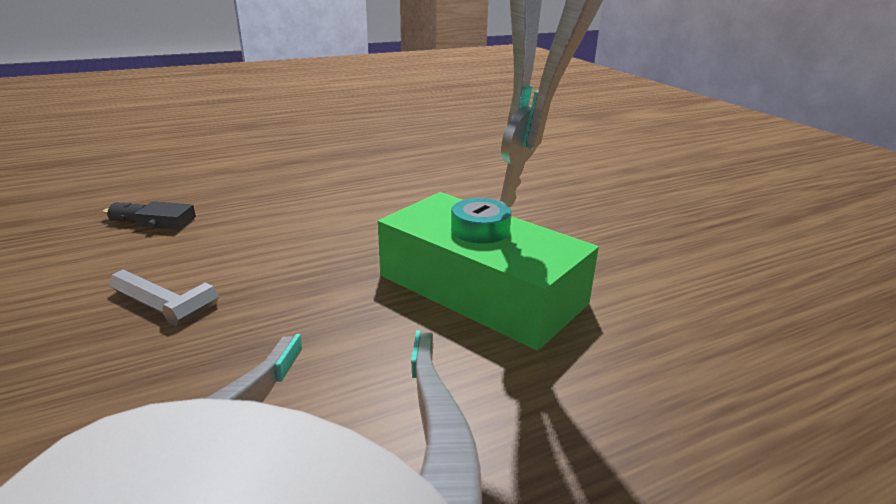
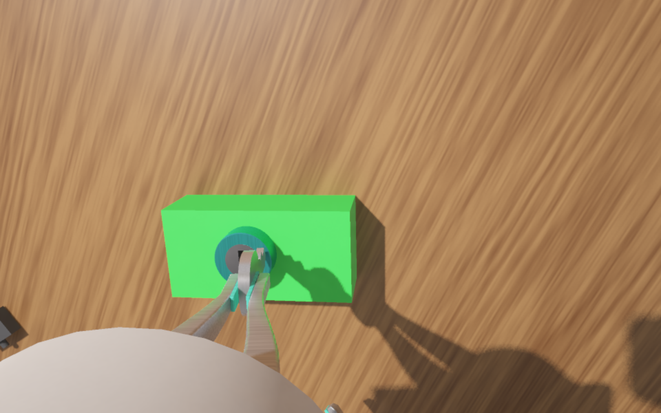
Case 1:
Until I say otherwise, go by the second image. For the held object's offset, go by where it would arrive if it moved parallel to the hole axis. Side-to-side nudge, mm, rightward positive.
-9.3 mm
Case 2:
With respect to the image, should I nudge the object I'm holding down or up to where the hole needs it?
down
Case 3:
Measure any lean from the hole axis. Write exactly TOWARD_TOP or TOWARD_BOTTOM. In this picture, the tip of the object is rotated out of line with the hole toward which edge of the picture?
TOWARD_BOTTOM
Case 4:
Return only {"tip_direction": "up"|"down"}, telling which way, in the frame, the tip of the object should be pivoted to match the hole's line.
{"tip_direction": "up"}
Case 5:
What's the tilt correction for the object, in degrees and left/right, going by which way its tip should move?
7.6° right
